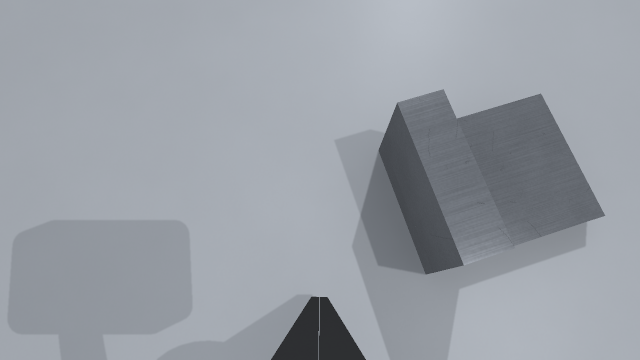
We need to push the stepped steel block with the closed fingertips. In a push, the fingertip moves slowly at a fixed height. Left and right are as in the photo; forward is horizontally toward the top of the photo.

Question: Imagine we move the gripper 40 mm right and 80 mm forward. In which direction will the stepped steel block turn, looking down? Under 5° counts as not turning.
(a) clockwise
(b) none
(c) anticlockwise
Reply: a

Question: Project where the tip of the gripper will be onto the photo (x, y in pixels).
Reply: (410, 114)

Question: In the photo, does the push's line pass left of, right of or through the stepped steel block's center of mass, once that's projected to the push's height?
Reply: Left of it

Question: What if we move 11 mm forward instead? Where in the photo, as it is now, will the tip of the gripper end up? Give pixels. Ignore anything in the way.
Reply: (319, 278)

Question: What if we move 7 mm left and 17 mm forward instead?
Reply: (300, 263)

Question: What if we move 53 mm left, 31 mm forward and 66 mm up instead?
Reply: (99, 179)
